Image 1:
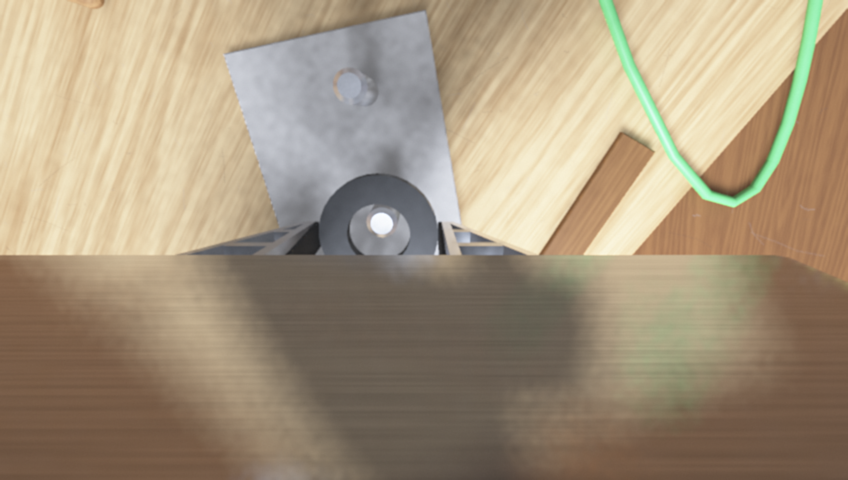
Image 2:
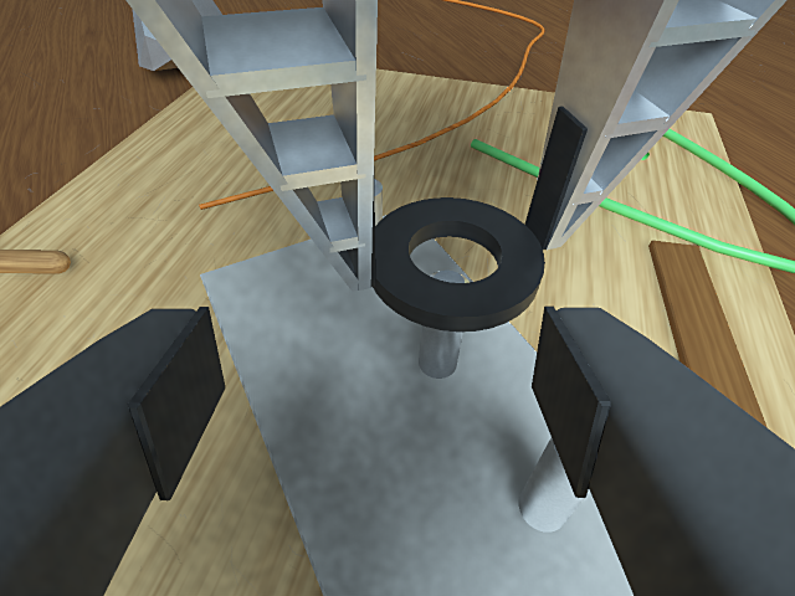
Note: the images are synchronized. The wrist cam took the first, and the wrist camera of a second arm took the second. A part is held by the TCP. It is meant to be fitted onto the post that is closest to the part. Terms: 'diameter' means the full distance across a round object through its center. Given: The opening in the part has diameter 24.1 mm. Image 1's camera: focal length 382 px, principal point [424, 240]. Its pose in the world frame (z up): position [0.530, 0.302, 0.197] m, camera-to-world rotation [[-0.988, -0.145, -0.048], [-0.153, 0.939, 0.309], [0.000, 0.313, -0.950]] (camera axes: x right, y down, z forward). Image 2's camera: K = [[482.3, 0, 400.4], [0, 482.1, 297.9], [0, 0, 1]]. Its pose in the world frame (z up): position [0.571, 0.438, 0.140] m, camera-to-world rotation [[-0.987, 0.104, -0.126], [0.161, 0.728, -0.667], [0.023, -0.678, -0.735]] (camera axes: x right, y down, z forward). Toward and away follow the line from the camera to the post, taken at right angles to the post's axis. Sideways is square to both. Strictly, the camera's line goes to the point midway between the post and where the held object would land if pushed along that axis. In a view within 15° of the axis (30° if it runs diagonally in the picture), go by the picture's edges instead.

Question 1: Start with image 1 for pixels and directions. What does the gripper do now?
It's lined up and straight, so slide it straight on.
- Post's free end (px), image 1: [381, 223]
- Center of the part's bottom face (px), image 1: [380, 230]
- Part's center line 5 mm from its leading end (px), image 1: [378, 234]
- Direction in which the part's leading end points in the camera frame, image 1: [0.00, -0.31, 0.95]
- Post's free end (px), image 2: [448, 281]
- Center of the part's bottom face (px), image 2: [452, 265]
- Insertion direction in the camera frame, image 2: [-0.02, 0.68, 0.73]
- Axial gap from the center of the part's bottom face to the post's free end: 6.7 mm
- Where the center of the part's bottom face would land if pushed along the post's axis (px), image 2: [450, 283]
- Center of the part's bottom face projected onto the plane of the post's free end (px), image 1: [381, 226]
